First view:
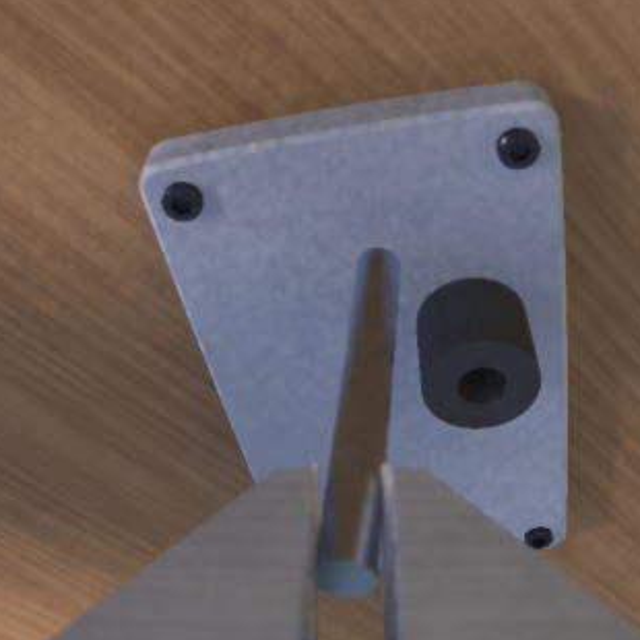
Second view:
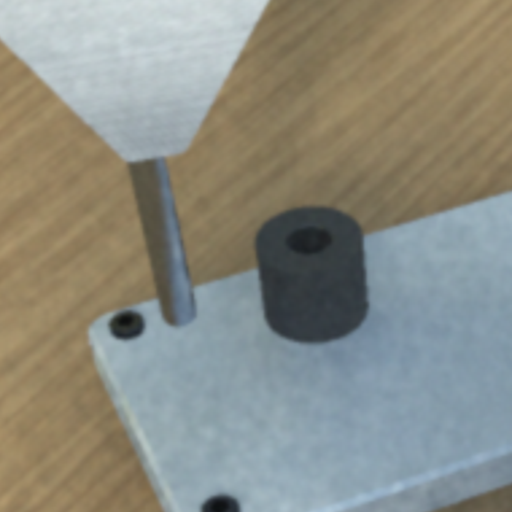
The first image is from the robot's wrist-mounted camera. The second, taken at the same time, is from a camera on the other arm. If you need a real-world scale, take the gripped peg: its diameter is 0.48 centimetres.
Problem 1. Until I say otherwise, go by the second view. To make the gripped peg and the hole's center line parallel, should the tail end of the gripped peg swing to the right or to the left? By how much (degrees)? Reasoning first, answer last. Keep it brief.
Tip at (179, 314)
20 mm back along its center line: (156, 204)
If it were straight, that would be at (158, 195)
The difference has a component of 3.4 px to the left
At about 7.9 px/mm, that's 3.4 / 7.9 = 0.4 mm
Its tail end leans asin(0.4 / 20) = 1° that way, so its tip points to the right
=> right, 1°
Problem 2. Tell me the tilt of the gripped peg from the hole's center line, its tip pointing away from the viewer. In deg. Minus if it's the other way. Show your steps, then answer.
Tip at (179, 314)
20 mm back along its center line: (156, 204)
If it were straight, that would be at (158, 195)
The difference has a component of 8.1 px toward the viewer
At about 4.7 px/mm, that's 8.1 / 4.7 = 1.7 mm
Its tail end leans asin(1.7 / 20) = 5° that way, so its tip points away from the viewer
=> 5
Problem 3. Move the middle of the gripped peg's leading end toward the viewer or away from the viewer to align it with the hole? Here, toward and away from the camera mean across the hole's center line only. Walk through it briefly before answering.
The second view: tip at (179, 314), hole at (308, 239)
The first view: tip at (378, 265), hole at (481, 387)
Let g be the gap along the axis, d the offset away from the second view's camera, and s the offset to the right in the second view
s ≈ -19.2 mm
In the second view it looks -8.3 mm out along the axis: 0.79 g + 0.62 d + 0.03 s = -8.3
In the first view it looks -9.0 mm across the axis (right is positive): 0.96 d - 0.29 s = -9.0
Solving: g = 2.1 mm, d = -15.2 mm
=> away
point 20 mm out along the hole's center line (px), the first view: (500, 509)
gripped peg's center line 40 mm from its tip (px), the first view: (347, 562)
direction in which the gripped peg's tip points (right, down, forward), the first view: [0.08, -0.69, 0.72]
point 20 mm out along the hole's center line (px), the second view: (296, 122)
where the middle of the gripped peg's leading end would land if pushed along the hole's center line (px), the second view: (181, 325)
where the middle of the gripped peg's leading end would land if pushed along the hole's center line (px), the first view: (378, 255)
